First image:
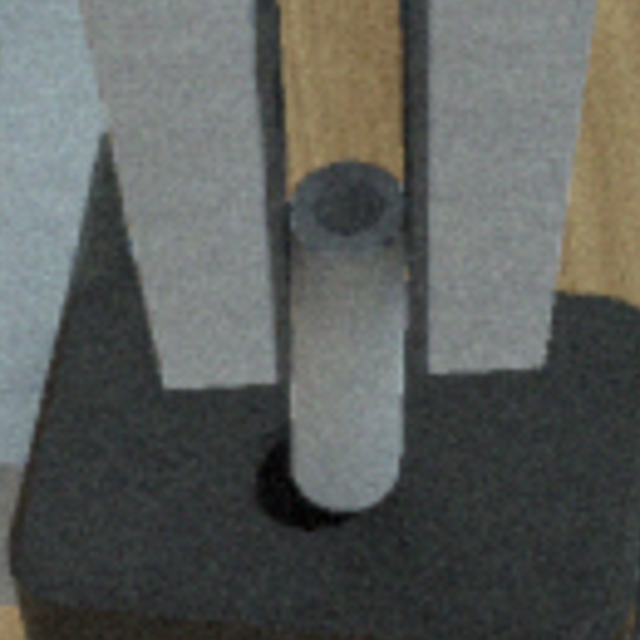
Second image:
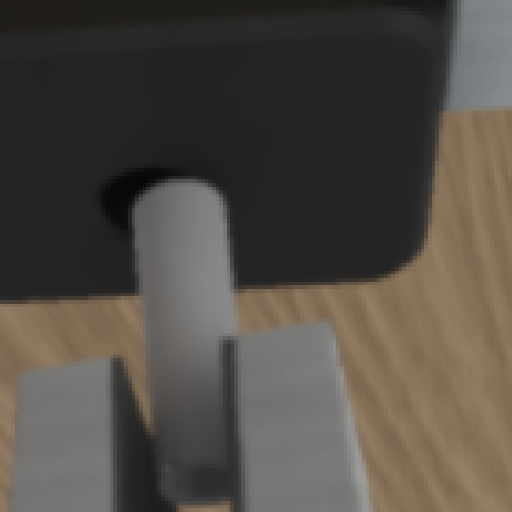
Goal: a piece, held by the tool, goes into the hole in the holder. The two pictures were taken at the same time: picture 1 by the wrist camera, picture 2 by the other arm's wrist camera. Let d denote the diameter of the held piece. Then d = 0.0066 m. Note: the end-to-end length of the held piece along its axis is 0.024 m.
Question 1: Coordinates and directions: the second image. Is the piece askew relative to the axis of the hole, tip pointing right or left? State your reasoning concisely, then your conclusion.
Tip at (178, 211)
20 mm back along its center line: (200, 439)
If it were straight, that would be at (189, 433)
The difference has a component of 11.2 px right
At about 14.68 px/mm, that's 11.2 / 14.68 = 0.8 mm
Its tail end leans asin(0.8 / 20) = 2° that way, so its tip points left
Final answer: left
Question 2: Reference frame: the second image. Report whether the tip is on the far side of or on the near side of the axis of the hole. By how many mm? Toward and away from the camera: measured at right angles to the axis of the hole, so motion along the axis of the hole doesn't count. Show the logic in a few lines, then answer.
The second image: tip at (178, 211), hole at (150, 208)
The first image: tip at (346, 465), hole at (312, 473)
Let g be the gap along the axis, d the offset away from the second image's camera, and s the offset to the right in the second image
s ≈ 2.1 mm
In the second image it looks 0.3 mm out along the axis: 0.74 g + 0.67 d - 0.01 s = 0.3
In the first image it looks 0.3 mm out along the axis: 0.61 g - 0.78 d - 0.16 s = 0.3
Solving: g = 0.7 mm, d = -0.3 mm
Final answer: 0.3 mm to the near side
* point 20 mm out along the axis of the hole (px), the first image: (299, 249)
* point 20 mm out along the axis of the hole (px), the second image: (158, 430)
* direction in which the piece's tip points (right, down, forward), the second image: [-0.04, -0.89, 0.46]
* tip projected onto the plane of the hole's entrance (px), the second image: (178, 203)
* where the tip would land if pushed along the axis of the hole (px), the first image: (346, 472)
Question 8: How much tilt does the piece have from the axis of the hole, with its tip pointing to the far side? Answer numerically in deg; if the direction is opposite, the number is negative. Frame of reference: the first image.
+2
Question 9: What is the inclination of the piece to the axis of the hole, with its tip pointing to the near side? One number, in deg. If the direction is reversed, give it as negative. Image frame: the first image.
-2
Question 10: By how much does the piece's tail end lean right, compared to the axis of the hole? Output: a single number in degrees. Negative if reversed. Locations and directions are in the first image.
+2
